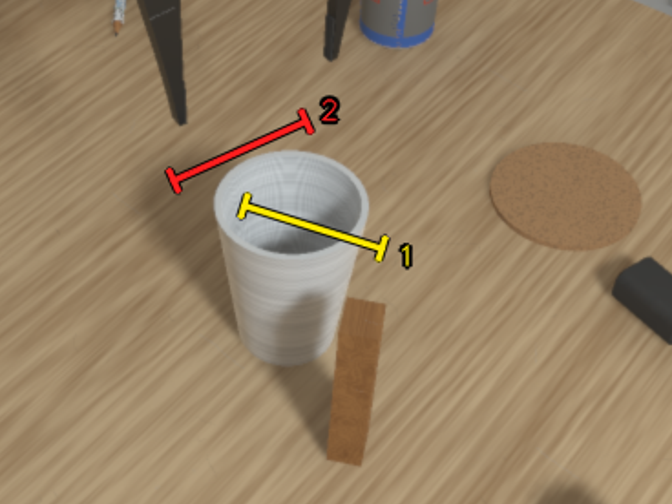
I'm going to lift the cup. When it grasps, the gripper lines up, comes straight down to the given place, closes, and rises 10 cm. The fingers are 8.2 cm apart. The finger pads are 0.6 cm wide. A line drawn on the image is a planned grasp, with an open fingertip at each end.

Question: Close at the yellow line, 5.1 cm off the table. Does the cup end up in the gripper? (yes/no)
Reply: no
